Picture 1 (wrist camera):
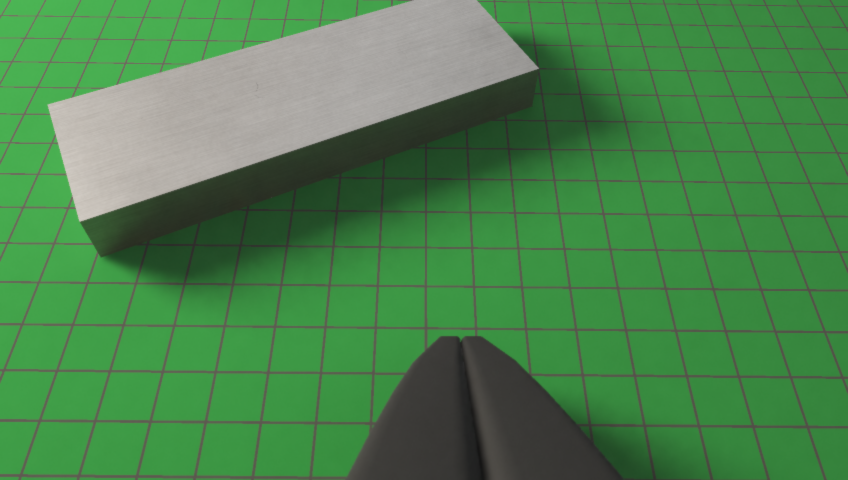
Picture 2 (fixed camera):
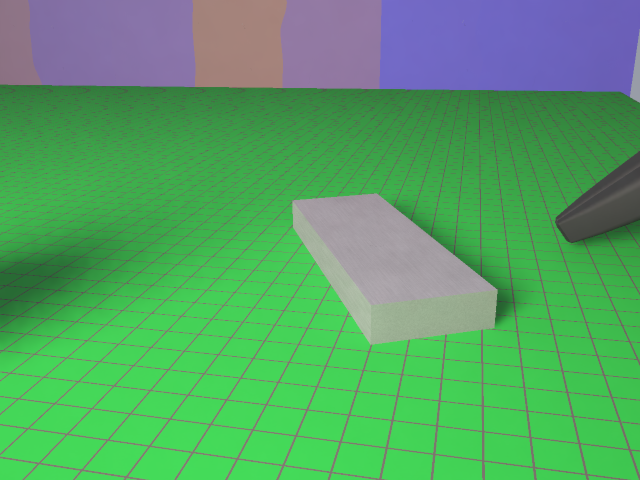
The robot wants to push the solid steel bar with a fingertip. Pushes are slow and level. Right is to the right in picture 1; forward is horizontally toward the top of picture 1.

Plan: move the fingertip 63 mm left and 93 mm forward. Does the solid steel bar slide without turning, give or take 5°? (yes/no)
no
